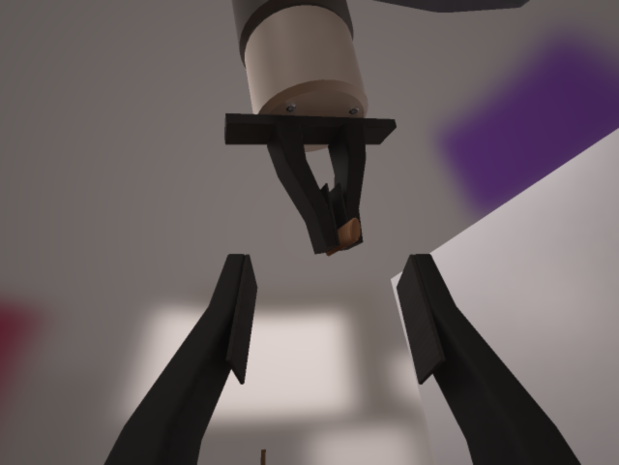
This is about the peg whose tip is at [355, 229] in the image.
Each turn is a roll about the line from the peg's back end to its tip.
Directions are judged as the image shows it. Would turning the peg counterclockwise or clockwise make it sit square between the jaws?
counterclockwise

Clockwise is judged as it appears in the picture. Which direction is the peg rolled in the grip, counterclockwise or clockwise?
clockwise

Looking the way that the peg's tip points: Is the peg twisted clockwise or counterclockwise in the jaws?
counterclockwise
